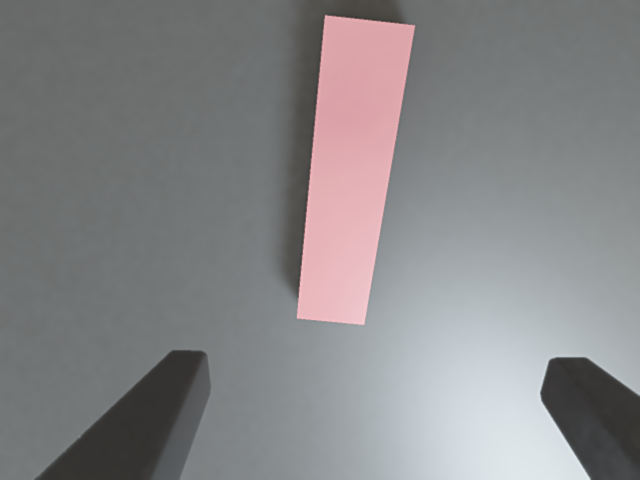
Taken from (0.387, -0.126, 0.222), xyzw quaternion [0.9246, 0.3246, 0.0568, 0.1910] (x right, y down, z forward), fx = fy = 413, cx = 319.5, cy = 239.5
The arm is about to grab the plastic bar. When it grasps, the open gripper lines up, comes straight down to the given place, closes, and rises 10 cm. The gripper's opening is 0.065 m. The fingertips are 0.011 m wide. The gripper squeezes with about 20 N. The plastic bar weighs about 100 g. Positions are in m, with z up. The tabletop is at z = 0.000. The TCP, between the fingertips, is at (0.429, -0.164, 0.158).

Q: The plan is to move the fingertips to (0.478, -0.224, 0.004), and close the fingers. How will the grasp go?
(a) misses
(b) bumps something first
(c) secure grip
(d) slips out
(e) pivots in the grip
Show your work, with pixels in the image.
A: Open fingertips: (290, 300) and (396, 302)
Their height above the table: 0.004 m
Way in: clear.
The fingers overlap it by 0.014 m from their tips.
Width at the pads: 0.039 m
Once gripped, the pads press on it head-on.
Weight: about 100 g
Center of mass: (346, 188), 0.075 m horizontally from the middle of where it's gripped
The pads can hold that.
Answer: c
